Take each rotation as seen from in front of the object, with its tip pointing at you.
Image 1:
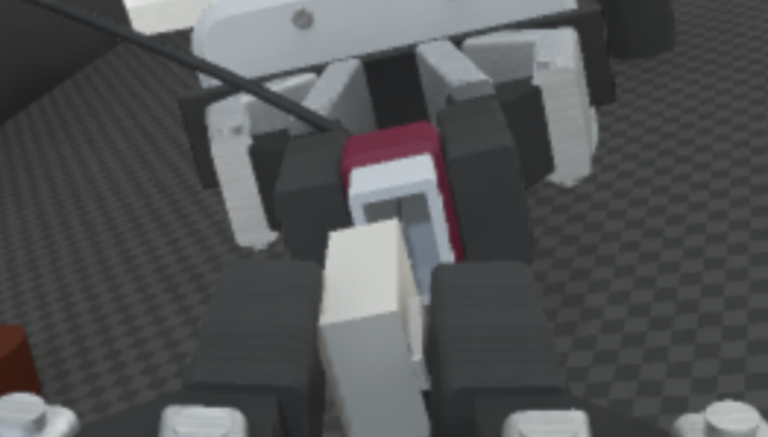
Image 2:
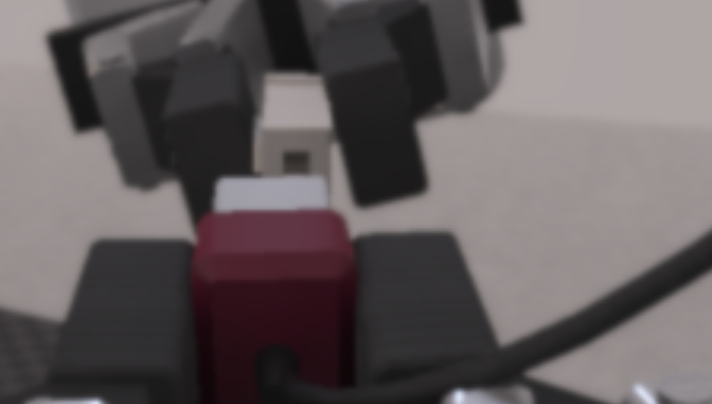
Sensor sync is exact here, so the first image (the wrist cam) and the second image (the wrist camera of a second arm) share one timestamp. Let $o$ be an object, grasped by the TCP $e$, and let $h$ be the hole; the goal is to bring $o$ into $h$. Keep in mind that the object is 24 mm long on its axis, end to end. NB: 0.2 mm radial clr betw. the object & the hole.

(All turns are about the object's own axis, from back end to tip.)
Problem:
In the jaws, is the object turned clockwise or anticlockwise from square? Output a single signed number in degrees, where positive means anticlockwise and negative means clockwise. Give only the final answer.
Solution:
-14
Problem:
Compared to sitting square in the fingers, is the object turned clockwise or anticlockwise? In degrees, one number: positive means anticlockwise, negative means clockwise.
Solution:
-14
